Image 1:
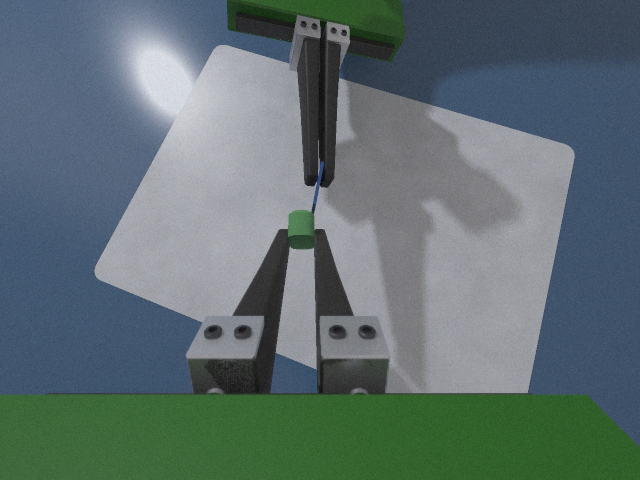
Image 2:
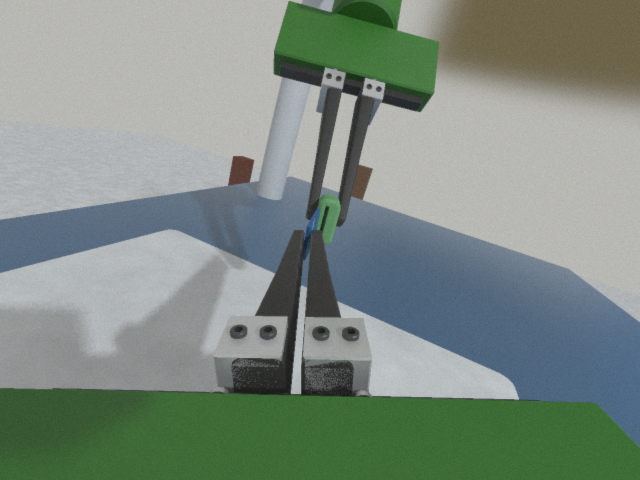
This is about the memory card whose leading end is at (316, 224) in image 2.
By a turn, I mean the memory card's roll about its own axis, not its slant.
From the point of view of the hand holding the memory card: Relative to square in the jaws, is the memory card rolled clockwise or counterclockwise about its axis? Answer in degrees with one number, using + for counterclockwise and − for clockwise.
-8
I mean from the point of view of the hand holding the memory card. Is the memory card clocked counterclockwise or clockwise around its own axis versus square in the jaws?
Clockwise
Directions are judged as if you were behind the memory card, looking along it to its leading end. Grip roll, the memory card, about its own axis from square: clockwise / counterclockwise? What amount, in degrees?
Clockwise, 8°
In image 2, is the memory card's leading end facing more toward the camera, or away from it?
Away
